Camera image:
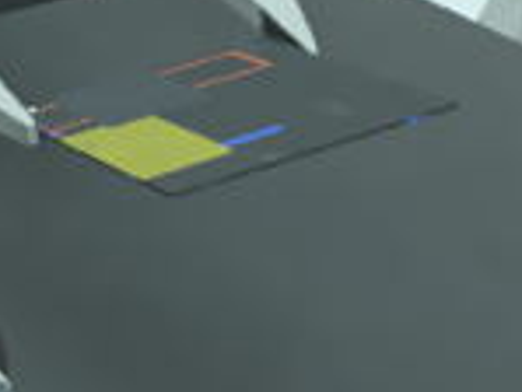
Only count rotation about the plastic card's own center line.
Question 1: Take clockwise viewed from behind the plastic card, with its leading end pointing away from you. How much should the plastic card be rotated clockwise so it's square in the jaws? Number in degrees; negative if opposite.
-2

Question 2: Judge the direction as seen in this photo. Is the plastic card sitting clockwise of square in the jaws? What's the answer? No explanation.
no

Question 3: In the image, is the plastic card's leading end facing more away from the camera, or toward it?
toward
